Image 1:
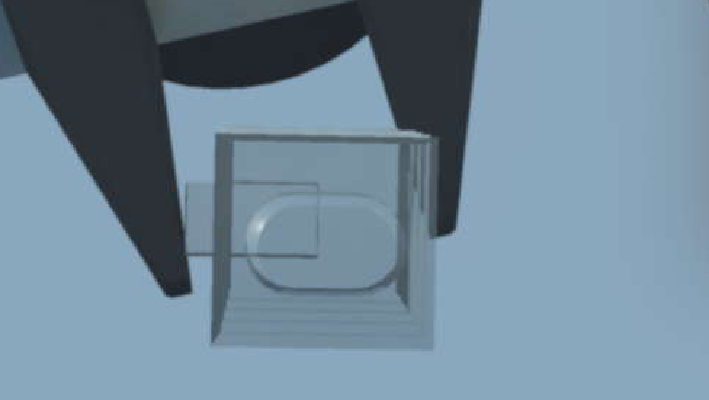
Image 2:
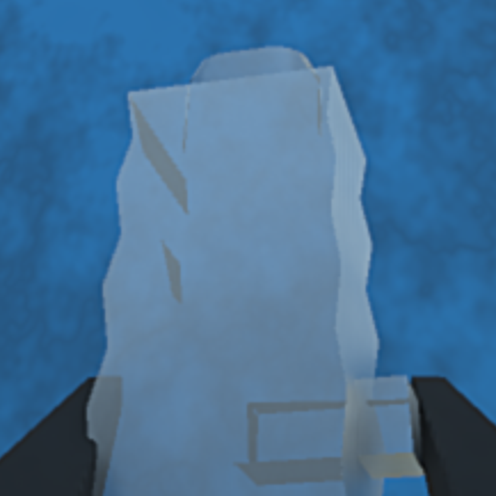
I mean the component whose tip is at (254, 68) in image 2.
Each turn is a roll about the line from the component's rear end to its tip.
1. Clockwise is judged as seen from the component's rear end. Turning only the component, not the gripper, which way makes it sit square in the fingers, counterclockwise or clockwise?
clockwise
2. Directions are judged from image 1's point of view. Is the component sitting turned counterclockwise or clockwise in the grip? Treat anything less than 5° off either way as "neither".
clockwise
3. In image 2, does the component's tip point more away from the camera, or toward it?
away
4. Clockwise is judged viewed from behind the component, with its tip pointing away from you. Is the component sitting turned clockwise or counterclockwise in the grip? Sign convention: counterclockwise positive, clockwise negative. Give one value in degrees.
14
